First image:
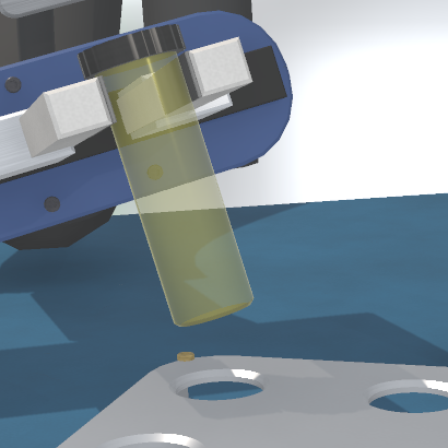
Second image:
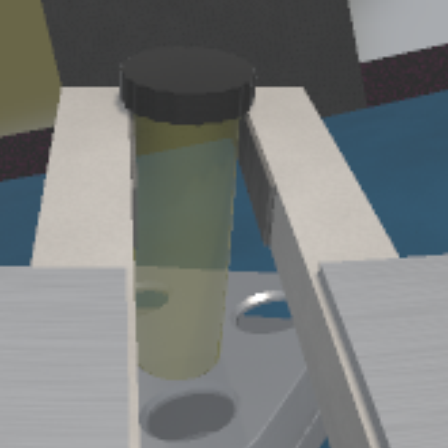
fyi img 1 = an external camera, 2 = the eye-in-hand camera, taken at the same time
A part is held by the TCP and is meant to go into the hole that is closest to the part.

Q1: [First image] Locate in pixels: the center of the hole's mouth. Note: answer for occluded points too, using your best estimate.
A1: (219, 384)
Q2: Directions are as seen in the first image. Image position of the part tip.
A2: (215, 314)
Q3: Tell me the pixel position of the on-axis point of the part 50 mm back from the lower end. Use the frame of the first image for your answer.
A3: (151, 115)
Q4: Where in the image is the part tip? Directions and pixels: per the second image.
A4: (175, 353)
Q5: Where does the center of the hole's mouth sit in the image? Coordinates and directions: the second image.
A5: (189, 409)
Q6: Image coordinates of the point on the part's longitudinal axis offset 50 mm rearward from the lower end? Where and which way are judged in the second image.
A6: (184, 158)
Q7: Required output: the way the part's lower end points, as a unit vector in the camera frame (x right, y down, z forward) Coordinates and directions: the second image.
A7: [0.00, 0.94, 0.33]
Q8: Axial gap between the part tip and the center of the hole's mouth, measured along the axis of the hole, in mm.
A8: 17 mm
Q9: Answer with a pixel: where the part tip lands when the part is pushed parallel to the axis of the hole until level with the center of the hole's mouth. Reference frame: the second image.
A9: (190, 412)
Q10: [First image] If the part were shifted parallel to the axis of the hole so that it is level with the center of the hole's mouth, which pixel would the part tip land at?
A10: (217, 382)
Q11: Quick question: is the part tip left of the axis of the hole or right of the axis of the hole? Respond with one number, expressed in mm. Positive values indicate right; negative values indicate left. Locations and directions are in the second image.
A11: 0
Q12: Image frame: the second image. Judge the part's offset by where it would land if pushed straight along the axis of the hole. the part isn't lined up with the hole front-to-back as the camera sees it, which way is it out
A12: forward, toward the camera
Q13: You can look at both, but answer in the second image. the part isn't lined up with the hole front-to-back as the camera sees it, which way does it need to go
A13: back, away from the camera
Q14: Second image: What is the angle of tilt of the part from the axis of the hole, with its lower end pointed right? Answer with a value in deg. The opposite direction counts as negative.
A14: -12
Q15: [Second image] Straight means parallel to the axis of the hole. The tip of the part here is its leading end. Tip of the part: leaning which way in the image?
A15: Left
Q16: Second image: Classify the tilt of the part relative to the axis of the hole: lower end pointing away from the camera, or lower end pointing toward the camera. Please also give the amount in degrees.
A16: away, 12 degrees
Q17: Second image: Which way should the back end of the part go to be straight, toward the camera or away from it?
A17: Away from the camera, by 12°.
